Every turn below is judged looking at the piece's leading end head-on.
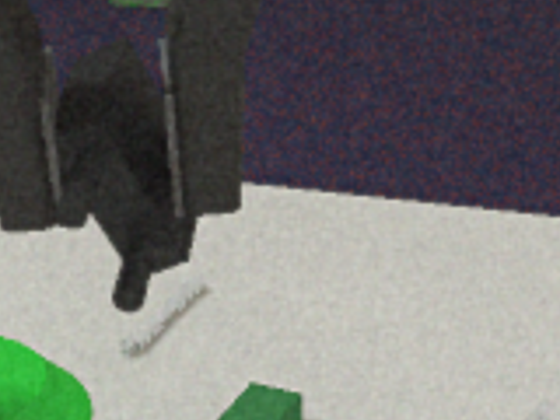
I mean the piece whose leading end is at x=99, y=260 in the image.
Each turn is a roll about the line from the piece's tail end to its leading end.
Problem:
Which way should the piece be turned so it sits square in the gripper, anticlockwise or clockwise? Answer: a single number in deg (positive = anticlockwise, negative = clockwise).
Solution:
-24
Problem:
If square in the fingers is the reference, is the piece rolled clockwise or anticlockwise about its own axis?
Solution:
anticlockwise
